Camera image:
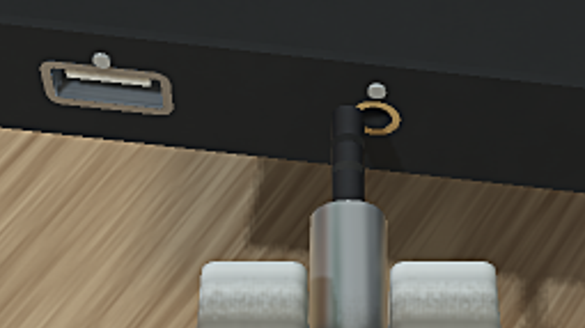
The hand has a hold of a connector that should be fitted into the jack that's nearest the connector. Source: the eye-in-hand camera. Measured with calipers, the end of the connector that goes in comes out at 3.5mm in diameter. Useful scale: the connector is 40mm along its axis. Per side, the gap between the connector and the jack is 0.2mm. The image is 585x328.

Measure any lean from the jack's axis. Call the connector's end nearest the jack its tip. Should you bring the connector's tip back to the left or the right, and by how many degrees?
The right, 7°

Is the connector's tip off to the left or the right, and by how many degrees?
The left, 7°

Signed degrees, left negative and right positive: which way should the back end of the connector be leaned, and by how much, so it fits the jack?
-7°

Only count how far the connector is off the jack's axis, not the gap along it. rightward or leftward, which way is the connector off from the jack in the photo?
leftward

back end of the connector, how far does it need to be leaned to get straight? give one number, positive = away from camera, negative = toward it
-2°

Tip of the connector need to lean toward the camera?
No

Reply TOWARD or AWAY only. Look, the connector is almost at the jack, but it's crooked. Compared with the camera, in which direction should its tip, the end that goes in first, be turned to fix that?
AWAY

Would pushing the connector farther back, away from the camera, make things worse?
No

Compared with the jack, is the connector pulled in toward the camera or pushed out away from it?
Pulled in

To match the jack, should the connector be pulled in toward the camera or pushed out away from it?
Pushed out
